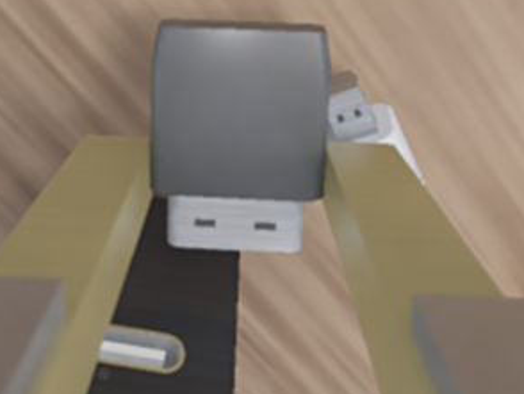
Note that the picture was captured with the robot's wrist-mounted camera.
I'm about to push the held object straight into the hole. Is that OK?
No. Tilt the held object's tail end 8 degrees to the right and 20 degrees toward the viewer, pivoting on its tip. Move the held object 19 mm to the left and 17 mm toward the viewer. Then push it straight in.

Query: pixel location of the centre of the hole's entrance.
[109, 343]

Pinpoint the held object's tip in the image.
[234, 243]

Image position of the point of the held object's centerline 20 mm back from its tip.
[237, 140]

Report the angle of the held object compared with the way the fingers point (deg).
87

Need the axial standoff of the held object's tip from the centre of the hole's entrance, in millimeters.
13

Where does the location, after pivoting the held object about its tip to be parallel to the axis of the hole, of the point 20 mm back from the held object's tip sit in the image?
[253, 162]

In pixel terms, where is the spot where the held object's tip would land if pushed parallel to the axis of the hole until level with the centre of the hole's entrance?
[223, 290]
